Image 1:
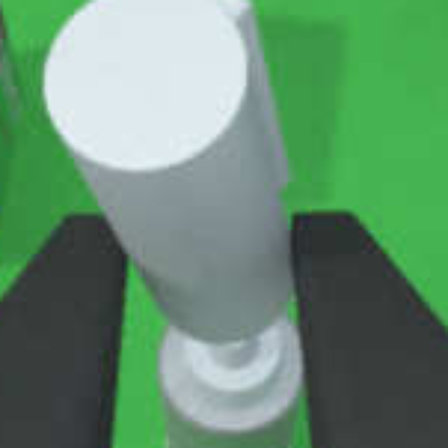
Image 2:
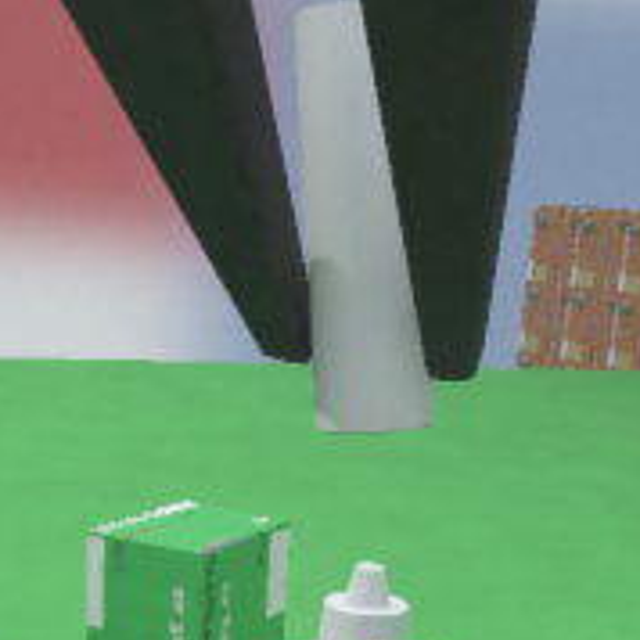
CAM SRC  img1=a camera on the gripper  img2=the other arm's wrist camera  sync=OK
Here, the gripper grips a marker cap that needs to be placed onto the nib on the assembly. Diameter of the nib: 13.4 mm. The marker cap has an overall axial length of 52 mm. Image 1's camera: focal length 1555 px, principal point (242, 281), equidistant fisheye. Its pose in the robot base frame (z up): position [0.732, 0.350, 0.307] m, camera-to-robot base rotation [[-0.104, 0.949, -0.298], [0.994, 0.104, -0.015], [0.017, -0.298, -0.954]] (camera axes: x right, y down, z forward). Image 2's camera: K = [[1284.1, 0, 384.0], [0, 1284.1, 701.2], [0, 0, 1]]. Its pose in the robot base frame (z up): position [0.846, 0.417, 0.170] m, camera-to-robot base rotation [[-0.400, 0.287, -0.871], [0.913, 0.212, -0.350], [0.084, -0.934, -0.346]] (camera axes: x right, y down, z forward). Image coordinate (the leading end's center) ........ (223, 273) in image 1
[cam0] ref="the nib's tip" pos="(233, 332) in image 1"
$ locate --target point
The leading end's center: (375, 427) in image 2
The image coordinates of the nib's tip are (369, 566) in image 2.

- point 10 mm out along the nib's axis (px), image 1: (234, 309)
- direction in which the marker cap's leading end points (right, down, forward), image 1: [0.11, 0.30, 0.95]
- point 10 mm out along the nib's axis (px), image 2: (375, 497)
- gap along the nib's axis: 19.5 mm
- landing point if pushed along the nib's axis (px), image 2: (364, 563)
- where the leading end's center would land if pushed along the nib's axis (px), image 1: (223, 322)
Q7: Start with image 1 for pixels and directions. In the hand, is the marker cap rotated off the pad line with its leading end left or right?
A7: right
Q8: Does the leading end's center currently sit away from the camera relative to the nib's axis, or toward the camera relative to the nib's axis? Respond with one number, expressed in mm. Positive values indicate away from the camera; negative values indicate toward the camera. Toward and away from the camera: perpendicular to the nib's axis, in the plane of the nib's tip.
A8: 1.2
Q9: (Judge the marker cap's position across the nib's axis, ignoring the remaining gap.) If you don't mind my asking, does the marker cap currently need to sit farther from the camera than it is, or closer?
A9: closer
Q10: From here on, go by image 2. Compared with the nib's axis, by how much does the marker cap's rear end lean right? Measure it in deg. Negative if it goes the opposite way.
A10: -7
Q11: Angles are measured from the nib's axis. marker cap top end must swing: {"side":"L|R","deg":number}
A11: {"side":"R","deg":7}
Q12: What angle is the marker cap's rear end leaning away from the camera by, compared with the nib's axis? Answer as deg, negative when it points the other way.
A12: 3
